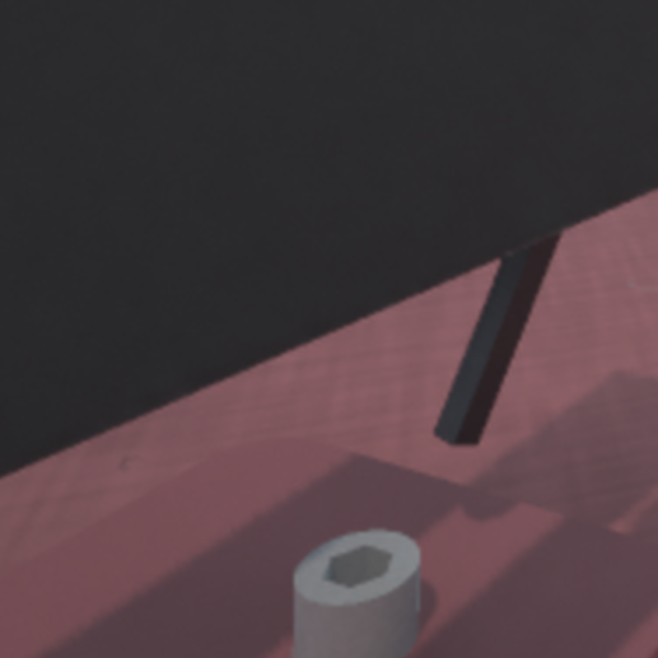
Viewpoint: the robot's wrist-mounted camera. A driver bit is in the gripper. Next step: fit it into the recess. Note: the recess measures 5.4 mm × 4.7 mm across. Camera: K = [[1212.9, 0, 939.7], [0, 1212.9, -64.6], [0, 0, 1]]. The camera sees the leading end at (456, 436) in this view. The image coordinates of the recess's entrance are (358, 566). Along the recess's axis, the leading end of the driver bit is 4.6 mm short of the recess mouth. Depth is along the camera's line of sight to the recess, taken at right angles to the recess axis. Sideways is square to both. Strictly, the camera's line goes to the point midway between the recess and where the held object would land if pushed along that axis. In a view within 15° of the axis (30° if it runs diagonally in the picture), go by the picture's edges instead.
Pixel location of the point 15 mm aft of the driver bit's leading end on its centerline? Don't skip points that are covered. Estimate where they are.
(519, 278)
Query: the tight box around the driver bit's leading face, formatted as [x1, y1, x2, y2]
[432, 423, 480, 448]
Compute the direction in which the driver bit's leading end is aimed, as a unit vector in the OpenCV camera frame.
[-0.36, 0.93, -0.02]
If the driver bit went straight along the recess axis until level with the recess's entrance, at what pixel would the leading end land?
(455, 483)
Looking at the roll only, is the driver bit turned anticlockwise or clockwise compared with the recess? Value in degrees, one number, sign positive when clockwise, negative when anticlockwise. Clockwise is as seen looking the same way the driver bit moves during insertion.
0
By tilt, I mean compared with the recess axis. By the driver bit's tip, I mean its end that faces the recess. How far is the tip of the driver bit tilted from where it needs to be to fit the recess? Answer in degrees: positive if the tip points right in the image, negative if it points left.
-19°
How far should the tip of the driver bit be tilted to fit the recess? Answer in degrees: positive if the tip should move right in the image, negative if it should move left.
+19°
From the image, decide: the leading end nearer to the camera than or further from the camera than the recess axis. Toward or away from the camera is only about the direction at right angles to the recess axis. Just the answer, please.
Further
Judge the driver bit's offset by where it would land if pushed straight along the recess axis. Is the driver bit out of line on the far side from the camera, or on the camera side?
On the far side from the camera, 9.7 mm.
